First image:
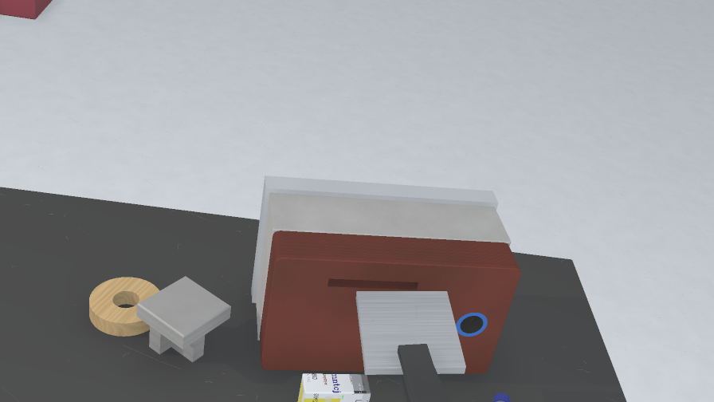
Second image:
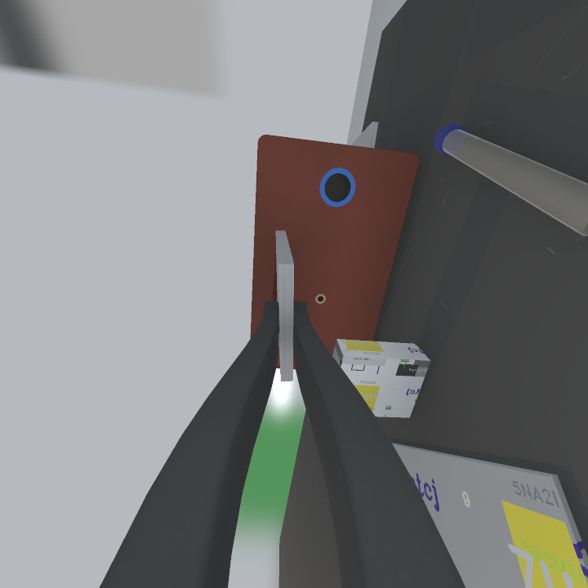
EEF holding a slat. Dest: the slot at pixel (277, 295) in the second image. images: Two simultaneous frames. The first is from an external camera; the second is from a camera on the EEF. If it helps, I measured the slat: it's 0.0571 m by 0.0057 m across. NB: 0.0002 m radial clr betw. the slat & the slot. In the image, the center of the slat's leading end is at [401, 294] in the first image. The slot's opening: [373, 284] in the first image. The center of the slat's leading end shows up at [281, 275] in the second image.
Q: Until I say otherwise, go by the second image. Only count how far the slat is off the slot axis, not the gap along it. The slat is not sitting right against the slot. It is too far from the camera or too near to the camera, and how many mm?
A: Too near to the camera, by 17 mm.

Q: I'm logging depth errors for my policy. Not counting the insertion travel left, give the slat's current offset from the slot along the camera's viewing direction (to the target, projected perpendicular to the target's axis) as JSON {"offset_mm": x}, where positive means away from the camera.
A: {"offset_mm": -17}

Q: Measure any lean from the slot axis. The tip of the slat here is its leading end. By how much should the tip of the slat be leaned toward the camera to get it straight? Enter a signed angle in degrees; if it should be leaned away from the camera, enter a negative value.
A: -3°

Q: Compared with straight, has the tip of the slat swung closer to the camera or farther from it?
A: closer

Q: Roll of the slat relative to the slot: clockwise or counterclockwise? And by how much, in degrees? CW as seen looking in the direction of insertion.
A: Counterclockwise, 5°

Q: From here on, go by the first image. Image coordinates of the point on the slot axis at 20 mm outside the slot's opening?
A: [378, 305]

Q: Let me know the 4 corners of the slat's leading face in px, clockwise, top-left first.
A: [356, 290], [447, 290], [445, 297], [355, 297]

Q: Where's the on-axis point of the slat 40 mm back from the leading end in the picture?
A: [410, 340]

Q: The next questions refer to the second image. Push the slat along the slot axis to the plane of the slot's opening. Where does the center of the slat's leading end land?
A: [281, 272]

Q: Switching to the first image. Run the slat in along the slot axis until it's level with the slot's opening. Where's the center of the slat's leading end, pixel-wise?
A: [399, 287]

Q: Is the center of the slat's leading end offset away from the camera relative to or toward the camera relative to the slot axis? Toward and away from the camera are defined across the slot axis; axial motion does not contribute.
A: Away

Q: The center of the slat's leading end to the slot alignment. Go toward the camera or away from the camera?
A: Toward
